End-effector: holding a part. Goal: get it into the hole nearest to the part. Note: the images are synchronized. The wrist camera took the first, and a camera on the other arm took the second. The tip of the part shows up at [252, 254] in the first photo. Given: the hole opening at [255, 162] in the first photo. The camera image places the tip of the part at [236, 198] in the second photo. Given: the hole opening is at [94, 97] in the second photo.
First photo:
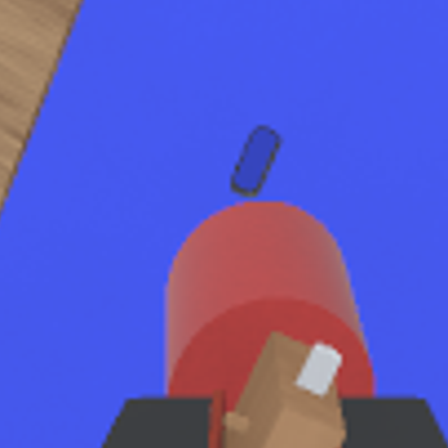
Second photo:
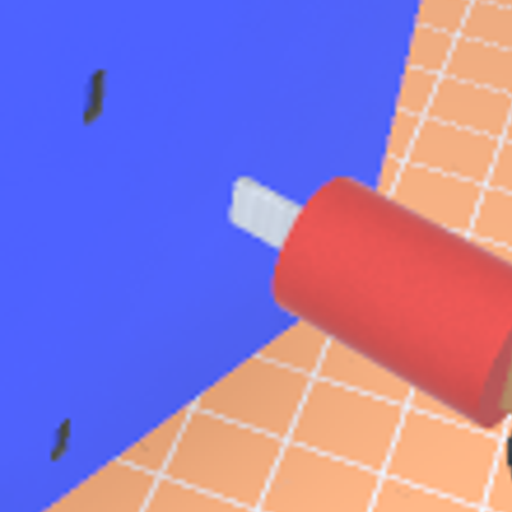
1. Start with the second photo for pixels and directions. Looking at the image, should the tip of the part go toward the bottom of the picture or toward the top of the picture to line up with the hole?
up
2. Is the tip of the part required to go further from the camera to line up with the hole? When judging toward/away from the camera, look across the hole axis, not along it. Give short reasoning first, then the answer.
The second photo: tip at [236, 198], hole at [94, 97]
The first photo: tip at [252, 254], hole at [255, 162]
Let g be the gap along the axis, d the offset away from the second photo's camera, and s the offset downward in the second photo
s ≈ 1.0 mm
In the second photo it looks 19.9 mm out along the axis: 0.86 g + 0.52 d = 19.9
In the first photo it looks 8.4 mm out along the axis: 0.29 g + 0.88 d + 0.38 s = 8.4
Solving: g = 22.0 mm, d = 1.9 mm
=> no
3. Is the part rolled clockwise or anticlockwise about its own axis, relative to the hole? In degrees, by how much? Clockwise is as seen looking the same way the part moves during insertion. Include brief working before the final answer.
Across its tip, its midline runs from [233, 219] to [239, 177]
Matched to the hole, that would run from [234, 219] to [239, 177]
So it's rolled about 2° clockwise
=> clockwise, 2°
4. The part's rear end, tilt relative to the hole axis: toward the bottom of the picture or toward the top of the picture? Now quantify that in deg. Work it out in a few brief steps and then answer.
Tip at [236, 198]
30 mm back along its center line: [462, 325]
If it were straight, that would be at [454, 339]
The difference has a component of 15.7 px toward the top of the picture
At about 9.53 px/mm, that's 15.7 / 9.53 = 1.6 mm
Its rear end leans asin(1.6 / 30) = 3° that way, so its tip points toward the bottom of the picture
=> up, 3°
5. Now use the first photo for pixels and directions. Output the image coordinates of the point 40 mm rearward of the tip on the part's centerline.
[273, 416]
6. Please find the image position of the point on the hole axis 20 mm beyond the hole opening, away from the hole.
[254, 224]
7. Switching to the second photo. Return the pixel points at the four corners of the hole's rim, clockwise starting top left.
[89, 78], [104, 69], [99, 115], [85, 124]
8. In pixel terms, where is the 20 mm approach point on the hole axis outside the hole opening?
[221, 178]
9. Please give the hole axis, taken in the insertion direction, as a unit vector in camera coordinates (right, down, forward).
[-0.70, -0.47, 0.54]
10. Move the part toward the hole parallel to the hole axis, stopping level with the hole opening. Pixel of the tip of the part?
[97, 108]
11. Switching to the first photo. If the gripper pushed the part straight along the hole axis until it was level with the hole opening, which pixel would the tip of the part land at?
[253, 182]
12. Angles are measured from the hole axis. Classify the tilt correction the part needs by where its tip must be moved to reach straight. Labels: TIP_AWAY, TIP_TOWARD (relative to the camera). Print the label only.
TIP_TOWARD
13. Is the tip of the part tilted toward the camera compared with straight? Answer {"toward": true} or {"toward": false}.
{"toward": false}
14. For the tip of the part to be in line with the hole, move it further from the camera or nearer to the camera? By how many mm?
nearer, 2.2 mm
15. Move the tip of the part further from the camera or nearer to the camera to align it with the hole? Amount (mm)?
nearer, 2.2 mm
